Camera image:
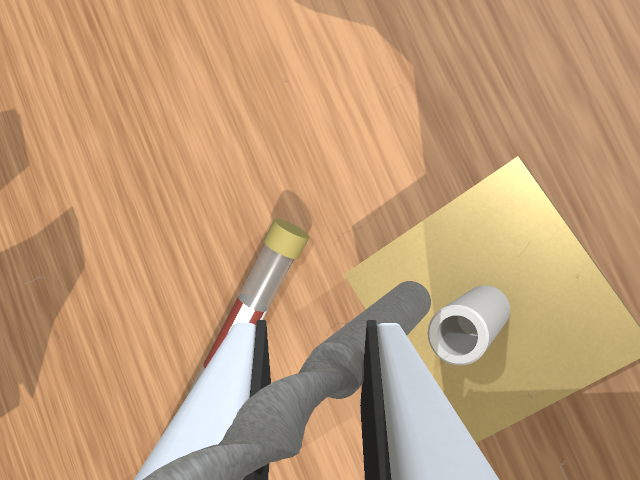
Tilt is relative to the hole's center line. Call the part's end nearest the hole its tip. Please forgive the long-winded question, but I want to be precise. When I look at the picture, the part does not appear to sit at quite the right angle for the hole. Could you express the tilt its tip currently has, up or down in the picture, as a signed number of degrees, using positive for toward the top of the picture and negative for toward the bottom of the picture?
+6.2°
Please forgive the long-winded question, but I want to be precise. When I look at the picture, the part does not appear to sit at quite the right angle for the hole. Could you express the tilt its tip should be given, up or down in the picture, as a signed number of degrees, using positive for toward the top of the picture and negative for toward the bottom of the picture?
-6.2°
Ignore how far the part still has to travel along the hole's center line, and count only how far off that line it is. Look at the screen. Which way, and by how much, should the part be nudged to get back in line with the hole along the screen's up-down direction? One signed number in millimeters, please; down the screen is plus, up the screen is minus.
+7.1 mm
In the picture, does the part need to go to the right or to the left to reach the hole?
It needs to go to the right.
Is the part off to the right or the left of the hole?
It's off to the left.
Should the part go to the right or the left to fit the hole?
It should go to the right.
